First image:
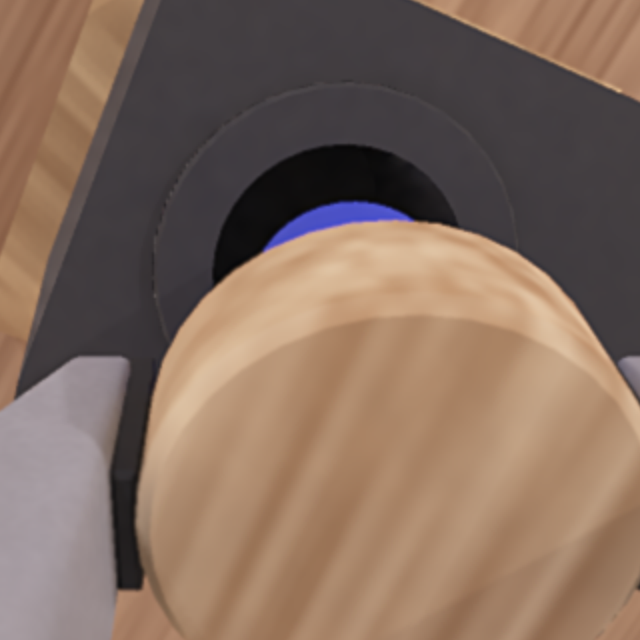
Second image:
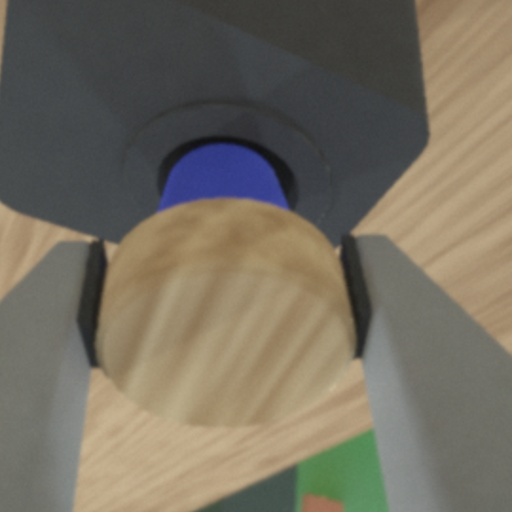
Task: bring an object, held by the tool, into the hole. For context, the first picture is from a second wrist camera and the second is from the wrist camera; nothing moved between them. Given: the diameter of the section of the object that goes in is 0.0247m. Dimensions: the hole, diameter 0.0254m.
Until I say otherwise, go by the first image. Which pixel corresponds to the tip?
(349, 295)
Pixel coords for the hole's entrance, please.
(340, 272)
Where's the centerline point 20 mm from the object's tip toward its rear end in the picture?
(371, 401)
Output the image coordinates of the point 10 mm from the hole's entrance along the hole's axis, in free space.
(363, 299)
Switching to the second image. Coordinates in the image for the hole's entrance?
(227, 191)
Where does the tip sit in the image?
(223, 193)
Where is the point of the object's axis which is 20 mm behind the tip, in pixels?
(225, 272)
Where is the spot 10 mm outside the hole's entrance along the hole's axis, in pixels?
(221, 234)
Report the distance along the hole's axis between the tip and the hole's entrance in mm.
2.2 mm
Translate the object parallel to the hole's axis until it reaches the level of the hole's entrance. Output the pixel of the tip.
(224, 184)
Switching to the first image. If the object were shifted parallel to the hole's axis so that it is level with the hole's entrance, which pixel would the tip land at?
(345, 290)
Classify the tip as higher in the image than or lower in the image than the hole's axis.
Lower
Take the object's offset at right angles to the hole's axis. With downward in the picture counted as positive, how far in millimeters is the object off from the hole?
+1.8 mm
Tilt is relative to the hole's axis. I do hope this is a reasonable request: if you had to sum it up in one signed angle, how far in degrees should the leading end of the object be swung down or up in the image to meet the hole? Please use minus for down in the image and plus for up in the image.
-10°
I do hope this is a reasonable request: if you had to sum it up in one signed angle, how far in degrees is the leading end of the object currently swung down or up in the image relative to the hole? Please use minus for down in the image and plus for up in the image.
+10°
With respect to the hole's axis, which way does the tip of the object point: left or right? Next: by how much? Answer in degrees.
7 degrees right
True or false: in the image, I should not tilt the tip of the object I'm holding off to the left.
False
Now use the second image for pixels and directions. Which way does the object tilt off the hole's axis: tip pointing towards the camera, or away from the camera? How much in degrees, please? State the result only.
11 degrees away
